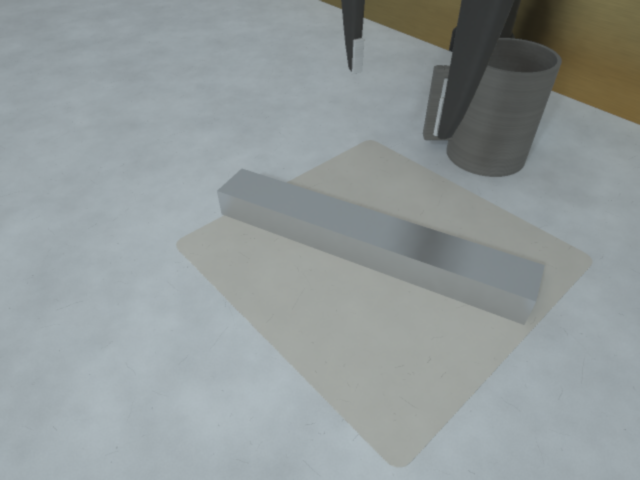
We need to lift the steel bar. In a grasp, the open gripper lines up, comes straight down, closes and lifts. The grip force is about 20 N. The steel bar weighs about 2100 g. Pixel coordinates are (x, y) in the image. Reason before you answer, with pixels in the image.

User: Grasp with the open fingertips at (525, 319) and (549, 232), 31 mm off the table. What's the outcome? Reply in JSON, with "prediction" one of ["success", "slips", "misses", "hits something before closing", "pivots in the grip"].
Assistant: Way in: clear.
Between the pads: nothing. They close 5 mm short of it.
Answer: {"prediction": "misses"}
